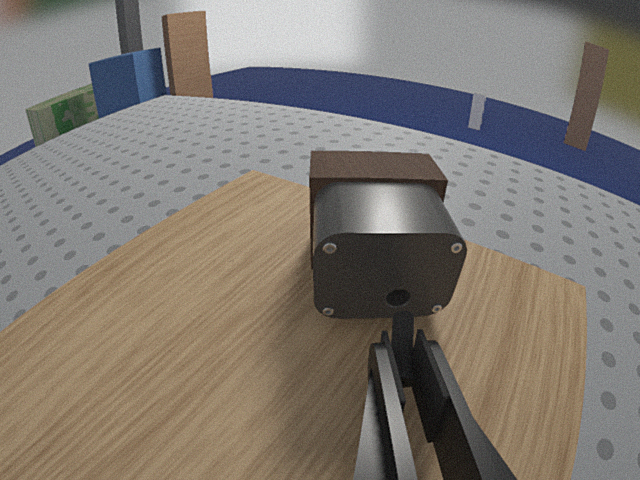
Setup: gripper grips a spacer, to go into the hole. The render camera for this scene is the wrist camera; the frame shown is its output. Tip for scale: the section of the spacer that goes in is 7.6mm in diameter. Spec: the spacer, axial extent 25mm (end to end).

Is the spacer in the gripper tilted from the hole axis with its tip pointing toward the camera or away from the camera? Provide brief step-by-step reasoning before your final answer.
If it were straight, the spacer would be seen about 51° from end-on
It's seen about 59° from end-on
Its rear end leans 59 - 51 = 8° away from the camera, so its tip points toward the camera
Answer: Toward

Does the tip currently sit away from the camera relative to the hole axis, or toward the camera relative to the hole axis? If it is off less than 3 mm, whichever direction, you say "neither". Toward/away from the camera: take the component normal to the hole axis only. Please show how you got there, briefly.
Tip at [403, 316], hole at [398, 298]
Gap along the axis ≈ 9.9 mm
Pushed straight in, it lands at [398, 296]
Its miss has a component of 2.5 px toward the camera
Scale that way ≈ 1.77 px/mm
Offset = 2.5 / 1.77 = 1.4 mm
Answer: neither

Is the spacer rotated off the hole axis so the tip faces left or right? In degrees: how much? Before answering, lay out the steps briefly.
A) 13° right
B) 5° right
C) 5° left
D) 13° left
Tip at [403, 316]
20 mm back along its center line: [400, 368]
If it were straight, that would be at [413, 363]
The difference has a component of 14.0 px left
At about 3.12 px/mm, that's 14.0 / 3.12 = 4.5 mm
Its rear end leans asin(4.5 / 20) = 13° that way, so its tip points right
Answer: A
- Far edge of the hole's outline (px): [400, 306]
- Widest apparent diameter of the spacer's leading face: 21 px
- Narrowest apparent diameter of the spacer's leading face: 11 px
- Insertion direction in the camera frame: [0.00, -0.60, 0.80]
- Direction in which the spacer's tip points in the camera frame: [0.18, -0.72, 0.67]
